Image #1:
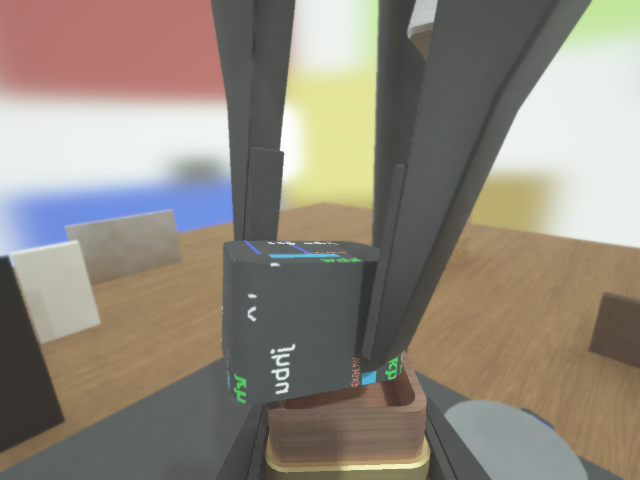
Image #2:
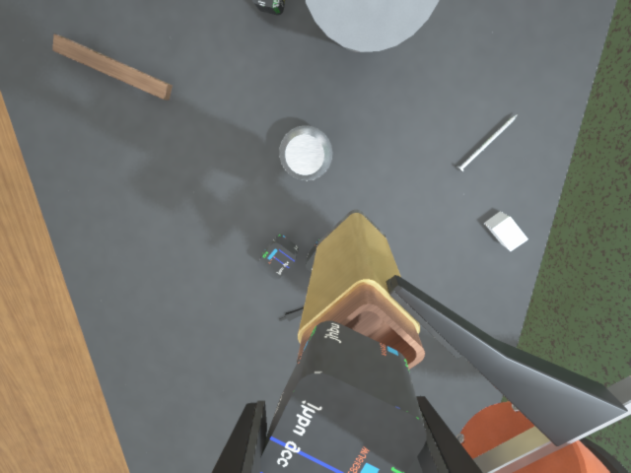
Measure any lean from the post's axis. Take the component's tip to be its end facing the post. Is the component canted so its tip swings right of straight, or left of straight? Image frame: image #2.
Right
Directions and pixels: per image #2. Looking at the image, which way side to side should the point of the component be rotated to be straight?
Left
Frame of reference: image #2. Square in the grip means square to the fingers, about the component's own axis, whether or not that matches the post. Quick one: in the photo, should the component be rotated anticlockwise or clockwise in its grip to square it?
It should be rotated anticlockwise in its grip.
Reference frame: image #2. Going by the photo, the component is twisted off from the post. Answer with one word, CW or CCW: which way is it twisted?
CCW
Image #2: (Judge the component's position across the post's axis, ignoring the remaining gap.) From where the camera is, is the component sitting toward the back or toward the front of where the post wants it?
back
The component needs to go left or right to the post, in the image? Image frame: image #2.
Right
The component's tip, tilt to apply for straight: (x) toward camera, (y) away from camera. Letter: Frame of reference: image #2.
x
